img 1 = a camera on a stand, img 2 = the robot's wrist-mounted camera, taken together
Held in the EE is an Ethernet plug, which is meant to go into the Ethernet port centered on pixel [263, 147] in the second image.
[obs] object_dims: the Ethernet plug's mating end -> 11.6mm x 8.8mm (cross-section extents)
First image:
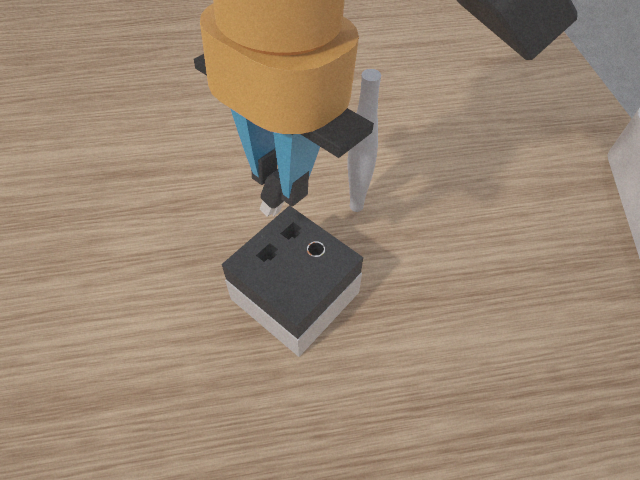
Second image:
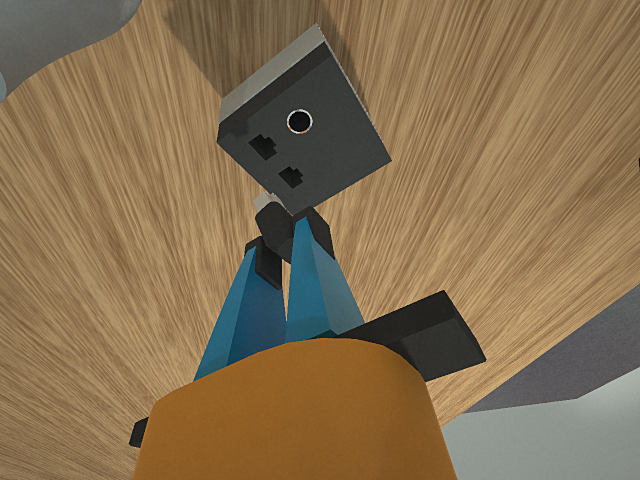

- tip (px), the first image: (270, 207)
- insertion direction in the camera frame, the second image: [-0.14, -0.72, 0.68]
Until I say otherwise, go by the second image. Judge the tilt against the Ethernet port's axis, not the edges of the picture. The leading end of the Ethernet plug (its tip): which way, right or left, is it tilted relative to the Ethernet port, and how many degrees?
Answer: Left, 12°
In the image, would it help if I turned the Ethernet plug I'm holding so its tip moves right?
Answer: Yes
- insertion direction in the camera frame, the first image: [-0.01, 0.56, 0.83]
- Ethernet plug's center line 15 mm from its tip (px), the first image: (275, 195)
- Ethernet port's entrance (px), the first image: (290, 230)
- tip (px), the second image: (267, 204)
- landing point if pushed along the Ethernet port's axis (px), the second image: (265, 168)
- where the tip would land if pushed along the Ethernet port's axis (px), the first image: (273, 234)
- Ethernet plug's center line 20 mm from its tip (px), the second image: (279, 225)
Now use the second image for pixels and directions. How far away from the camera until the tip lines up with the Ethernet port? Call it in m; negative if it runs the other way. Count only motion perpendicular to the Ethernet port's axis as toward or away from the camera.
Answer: -0.0114
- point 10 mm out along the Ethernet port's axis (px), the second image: (263, 159)
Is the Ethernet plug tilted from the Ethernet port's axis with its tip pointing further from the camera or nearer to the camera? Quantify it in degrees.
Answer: 14° further
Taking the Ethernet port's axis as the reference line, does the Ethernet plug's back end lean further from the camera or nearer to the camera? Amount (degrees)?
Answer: 14° nearer
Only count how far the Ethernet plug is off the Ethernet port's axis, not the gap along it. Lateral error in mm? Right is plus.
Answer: 0.9 mm
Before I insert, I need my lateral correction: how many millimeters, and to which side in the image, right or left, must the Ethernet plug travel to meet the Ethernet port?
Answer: 0.9 mm, left
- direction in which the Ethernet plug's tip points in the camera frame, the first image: [-0.28, 0.40, 0.87]
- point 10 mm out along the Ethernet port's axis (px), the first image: (290, 221)
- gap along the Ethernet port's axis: 0.0275 m
